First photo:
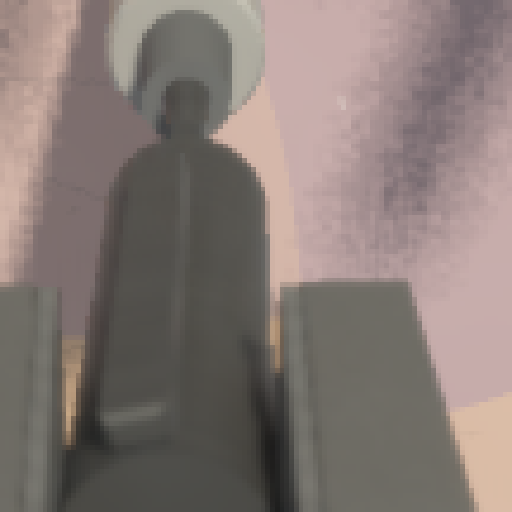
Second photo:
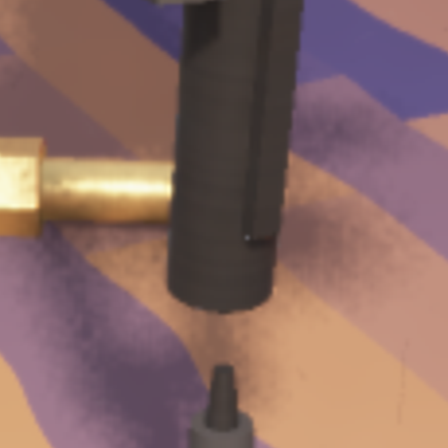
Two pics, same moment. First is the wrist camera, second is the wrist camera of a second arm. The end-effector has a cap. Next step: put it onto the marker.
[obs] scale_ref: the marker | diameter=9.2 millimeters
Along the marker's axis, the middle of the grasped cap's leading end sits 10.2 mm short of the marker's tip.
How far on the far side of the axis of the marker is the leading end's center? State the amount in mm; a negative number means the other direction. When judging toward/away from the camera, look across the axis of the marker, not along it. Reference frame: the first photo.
2.7

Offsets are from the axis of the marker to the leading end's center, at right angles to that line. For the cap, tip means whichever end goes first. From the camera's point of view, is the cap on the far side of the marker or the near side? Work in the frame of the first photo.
The far side

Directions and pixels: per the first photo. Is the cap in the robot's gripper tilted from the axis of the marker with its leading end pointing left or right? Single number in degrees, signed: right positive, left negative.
1

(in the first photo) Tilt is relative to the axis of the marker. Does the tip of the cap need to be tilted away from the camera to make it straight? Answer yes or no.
no

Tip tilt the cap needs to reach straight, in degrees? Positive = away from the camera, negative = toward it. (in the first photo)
-4°
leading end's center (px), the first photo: (187, 212)
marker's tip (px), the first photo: (186, 135)
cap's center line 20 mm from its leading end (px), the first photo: (181, 308)
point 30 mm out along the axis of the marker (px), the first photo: (188, 292)
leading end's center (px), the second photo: (219, 287)
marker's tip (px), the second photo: (223, 368)
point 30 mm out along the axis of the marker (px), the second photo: (230, 147)
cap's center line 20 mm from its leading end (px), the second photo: (231, 142)
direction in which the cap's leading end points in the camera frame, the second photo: [-0.09, 0.85, 0.52]
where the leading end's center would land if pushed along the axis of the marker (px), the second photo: (216, 359)
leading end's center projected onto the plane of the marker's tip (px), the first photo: (186, 163)
